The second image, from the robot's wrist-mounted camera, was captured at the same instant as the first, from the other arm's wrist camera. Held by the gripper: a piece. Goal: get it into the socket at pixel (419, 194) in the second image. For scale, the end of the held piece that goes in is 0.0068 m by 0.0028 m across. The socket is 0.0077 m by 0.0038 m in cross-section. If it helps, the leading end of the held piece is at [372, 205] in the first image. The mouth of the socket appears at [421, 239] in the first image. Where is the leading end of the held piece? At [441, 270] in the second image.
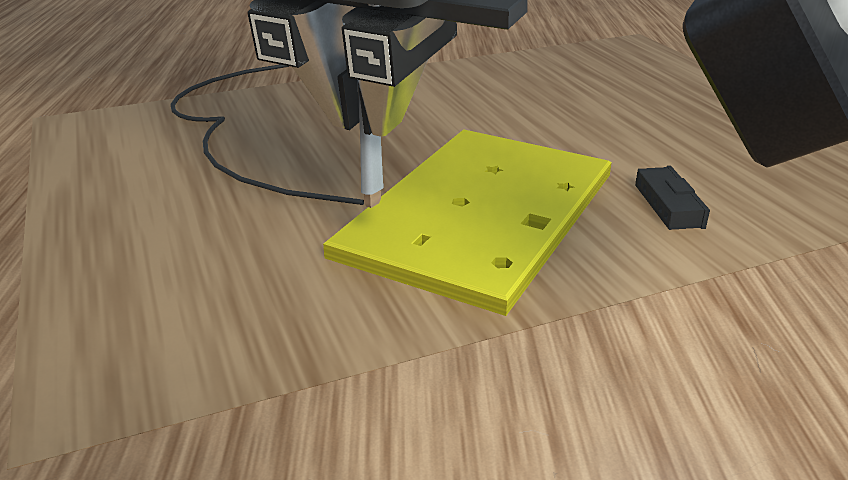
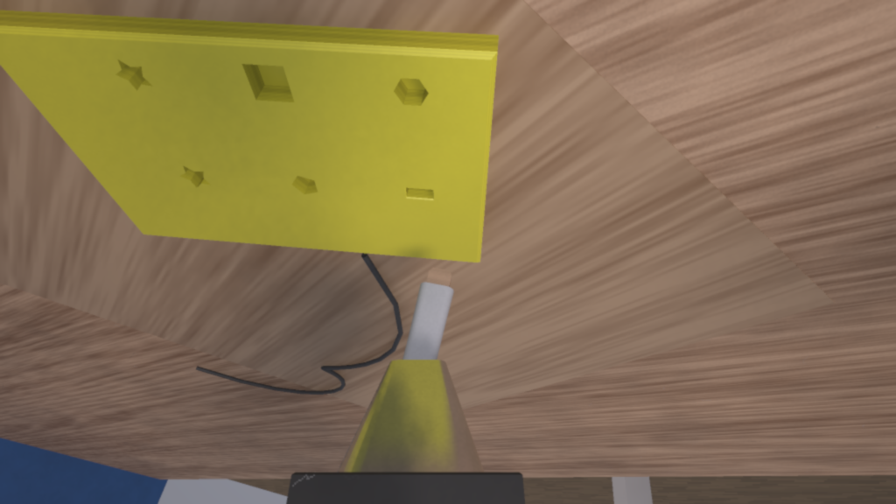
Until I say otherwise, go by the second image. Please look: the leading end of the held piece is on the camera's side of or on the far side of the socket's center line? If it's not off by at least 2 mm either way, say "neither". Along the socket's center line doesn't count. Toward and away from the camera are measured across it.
far side
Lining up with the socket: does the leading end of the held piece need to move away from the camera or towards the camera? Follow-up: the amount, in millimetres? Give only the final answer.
towards, 15.2 mm
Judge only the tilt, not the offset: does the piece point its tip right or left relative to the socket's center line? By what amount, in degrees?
right, 5°
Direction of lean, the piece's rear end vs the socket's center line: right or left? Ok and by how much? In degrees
left, 5°
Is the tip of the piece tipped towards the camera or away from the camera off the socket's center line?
towards
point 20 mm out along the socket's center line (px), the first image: [421, 193]
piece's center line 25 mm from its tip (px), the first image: [370, 141]
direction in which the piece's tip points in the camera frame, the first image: [0.00, 0.90, 0.44]
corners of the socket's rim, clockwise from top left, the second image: [405, 188], [432, 190], [433, 199], [406, 197]
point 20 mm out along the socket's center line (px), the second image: [408, 249]
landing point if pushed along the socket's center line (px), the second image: [446, 232]
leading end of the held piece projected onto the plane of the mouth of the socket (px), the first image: [374, 238]
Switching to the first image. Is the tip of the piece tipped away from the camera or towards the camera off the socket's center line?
towards
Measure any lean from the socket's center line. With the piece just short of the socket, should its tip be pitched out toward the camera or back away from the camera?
Back away from the camera
